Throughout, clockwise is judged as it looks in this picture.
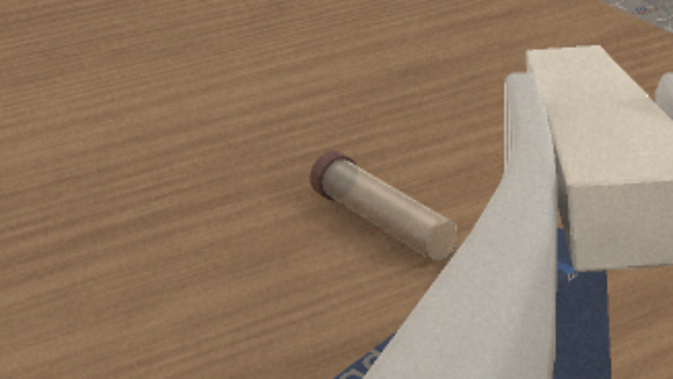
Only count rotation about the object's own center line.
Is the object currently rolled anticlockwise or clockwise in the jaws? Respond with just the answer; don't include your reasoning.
Anticlockwise

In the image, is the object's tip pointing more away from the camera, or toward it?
Away
